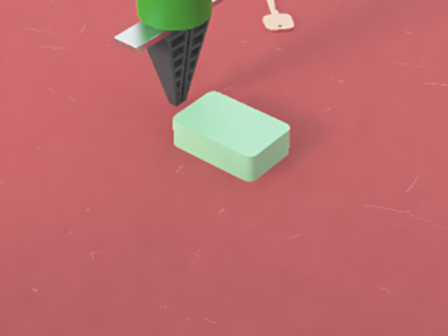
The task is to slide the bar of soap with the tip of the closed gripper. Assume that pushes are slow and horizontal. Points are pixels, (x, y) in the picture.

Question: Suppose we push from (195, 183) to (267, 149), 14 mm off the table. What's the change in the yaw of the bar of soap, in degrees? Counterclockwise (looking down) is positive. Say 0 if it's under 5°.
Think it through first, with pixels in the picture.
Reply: In the picture, it goes mostly right.
The center of mass is at (231, 135).
The push's line passes below the center of mass.
Pushing right, below the center of mass, turns it counterclockwise.
Answer: 35
